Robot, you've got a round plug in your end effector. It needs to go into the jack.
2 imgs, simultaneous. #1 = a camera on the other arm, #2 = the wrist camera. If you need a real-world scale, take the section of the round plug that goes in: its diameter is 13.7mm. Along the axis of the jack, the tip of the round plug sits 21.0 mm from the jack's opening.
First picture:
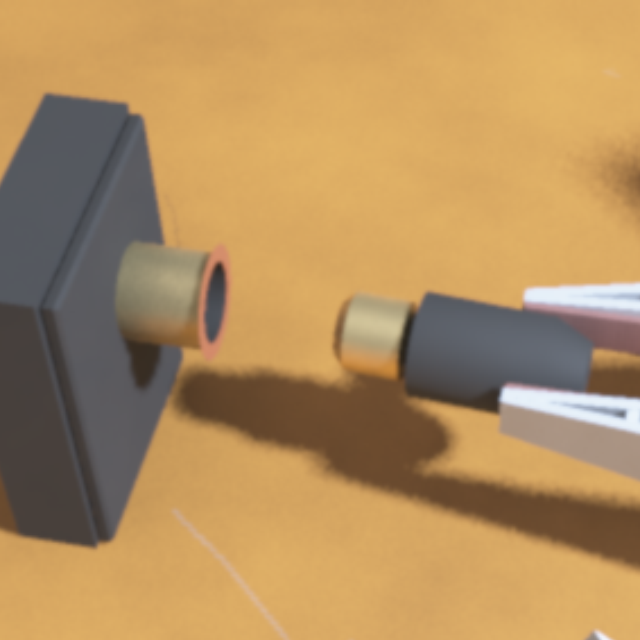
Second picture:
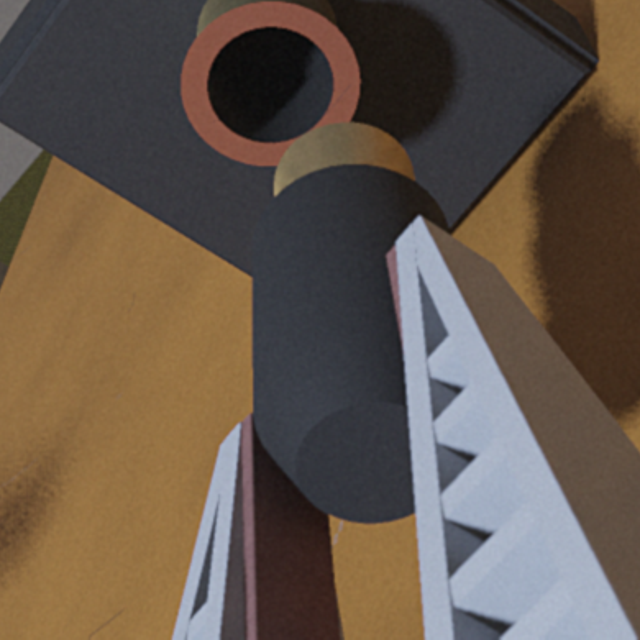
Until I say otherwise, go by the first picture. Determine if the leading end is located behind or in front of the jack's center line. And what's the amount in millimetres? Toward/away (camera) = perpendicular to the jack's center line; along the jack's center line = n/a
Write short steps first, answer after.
The first picture: leading end at [340, 328], jack at [215, 302]
The second picture: leading end at [343, 173], jack at [270, 85]
Let g be the gap along the axis, d the offset away from the first picture's camera, and s the offset downward in the first picture
s ≈ 1.4 mm
In the first picture it looks 22.0 mm out along the axis: 0.97 g + 0.26 d = 22.0
In the second picture it looks 6.6 mm across the axis (right is positive): 1.0 d + 0.1 s = 6.6
Solving: g = 20.9 mm, d = 6.5 mm
Final answer: Behind, 6.5 mm

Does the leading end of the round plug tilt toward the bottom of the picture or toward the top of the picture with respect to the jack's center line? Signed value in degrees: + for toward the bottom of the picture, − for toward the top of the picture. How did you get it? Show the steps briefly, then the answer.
Leading end at [340, 328]
30 mm back along its center line: [508, 362]
If it were straight, that would be at [510, 352]
The difference has a component of 9.8 px toward the bottom of the picture
At about 5.94 px/mm, that's 9.8 / 5.94 = 1.6 mm
Its rear end leans asin(1.6 / 30) = 3° that way, so its leading end points toward the top of the picture
Final answer: -3

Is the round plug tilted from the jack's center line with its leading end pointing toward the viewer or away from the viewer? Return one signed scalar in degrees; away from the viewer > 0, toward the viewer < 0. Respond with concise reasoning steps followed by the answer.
If it were straight, the round plug would be seen about 79° from end-on
It's seen about 78° from end-on
Its rear end leans 79 - 78 = 1° toward the viewer, so its leading end points away from the viewer
Final answer: 1
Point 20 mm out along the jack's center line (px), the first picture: [328, 318]
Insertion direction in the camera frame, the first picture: [-0.98, -0.16, 0.12]
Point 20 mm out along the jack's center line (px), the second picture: [275, 166]
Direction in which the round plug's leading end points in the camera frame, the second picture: [-0.03, -0.51, 0.86]
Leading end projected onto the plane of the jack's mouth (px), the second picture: [331, 88]
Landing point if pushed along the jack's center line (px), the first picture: [224, 312]
